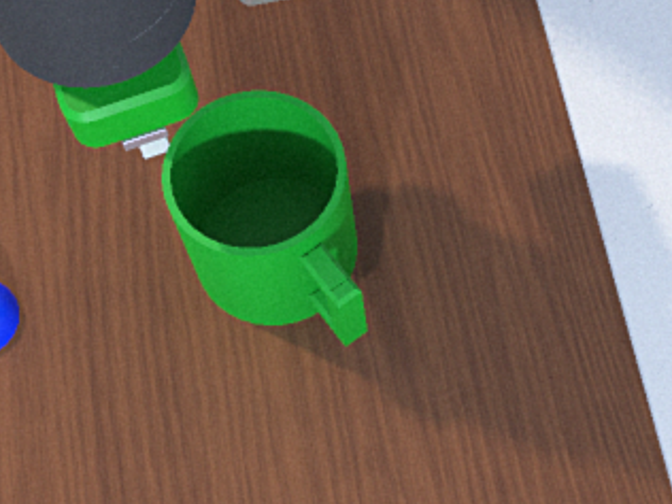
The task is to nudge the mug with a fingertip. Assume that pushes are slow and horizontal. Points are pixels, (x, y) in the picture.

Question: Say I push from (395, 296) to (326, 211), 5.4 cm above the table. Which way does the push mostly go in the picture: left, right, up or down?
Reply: up

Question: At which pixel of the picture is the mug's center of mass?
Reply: (275, 227)

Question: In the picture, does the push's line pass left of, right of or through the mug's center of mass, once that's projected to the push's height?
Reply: Right of it

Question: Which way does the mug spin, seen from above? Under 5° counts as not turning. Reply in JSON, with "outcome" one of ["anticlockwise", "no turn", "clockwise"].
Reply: {"outcome": "anticlockwise"}
